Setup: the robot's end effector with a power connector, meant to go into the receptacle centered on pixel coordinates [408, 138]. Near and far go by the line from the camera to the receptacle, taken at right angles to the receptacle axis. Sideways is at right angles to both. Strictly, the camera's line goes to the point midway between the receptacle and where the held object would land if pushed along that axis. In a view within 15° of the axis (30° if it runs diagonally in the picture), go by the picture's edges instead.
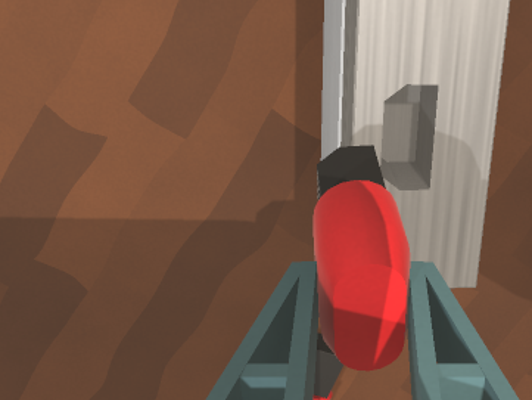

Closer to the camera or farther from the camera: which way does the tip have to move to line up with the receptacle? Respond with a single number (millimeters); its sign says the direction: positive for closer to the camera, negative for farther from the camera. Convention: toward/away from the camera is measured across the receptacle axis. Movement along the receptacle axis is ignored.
1

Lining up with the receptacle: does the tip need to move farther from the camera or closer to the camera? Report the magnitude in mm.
Closer, 1 mm

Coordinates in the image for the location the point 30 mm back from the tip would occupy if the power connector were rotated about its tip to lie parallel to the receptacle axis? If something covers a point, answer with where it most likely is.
(368, 281)

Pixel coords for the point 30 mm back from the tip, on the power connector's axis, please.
(367, 305)

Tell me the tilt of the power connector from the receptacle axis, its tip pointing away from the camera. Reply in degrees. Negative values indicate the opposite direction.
-7

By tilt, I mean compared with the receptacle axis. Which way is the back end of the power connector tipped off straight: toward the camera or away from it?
The back end is tipped away from the camera.

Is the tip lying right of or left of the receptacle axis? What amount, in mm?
Left, 15 mm

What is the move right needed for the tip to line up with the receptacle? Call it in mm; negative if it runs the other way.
15

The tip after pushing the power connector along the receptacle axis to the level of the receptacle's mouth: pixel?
(339, 174)

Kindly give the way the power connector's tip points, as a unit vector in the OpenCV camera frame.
[-0.12, -0.54, 0.83]

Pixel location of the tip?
(345, 197)

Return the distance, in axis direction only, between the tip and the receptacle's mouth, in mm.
11 mm

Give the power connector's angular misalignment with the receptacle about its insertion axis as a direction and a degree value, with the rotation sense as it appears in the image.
anticlockwise 3 deg

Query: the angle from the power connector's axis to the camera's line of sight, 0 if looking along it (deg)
32 degrees
